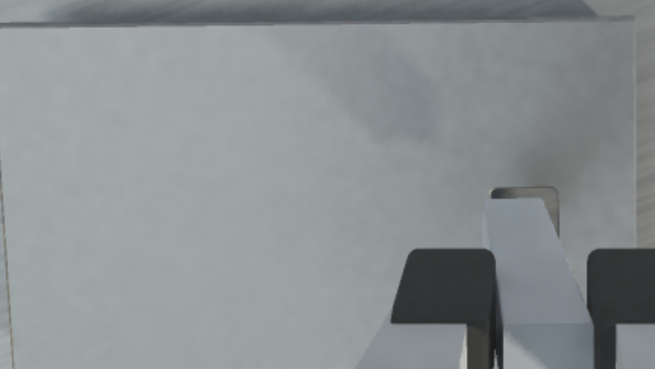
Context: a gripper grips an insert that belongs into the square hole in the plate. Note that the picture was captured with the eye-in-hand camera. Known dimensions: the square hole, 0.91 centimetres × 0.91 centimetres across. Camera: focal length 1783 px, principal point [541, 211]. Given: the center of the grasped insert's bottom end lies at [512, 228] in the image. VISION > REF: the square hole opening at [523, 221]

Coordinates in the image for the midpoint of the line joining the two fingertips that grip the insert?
[541, 300]

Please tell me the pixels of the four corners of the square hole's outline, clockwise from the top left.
[490, 188], [556, 188], [557, 253], [491, 254]

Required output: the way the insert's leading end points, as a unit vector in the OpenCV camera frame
[-0.06, -0.15, 0.99]

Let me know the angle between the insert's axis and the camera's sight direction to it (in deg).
9°

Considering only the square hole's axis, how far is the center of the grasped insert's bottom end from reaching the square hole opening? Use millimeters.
Unclear from nearly end-on: roughly 4 to 29 mm. A side view would help.

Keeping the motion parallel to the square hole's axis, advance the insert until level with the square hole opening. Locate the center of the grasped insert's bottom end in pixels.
[514, 212]

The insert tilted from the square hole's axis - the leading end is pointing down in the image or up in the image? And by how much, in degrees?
Down, 2°

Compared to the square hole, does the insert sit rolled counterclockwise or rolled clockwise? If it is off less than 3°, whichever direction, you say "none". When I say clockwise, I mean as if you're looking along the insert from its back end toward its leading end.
none

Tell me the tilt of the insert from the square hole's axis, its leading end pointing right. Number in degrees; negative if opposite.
-3

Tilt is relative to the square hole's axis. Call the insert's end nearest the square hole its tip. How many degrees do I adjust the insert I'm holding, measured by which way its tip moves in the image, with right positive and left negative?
3°

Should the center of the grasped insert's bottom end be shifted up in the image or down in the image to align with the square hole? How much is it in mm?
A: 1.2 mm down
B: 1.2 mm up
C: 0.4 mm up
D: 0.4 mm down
A

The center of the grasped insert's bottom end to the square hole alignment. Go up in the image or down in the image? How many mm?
Down, 1.2 mm

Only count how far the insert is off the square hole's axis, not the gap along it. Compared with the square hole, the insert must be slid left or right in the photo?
Right
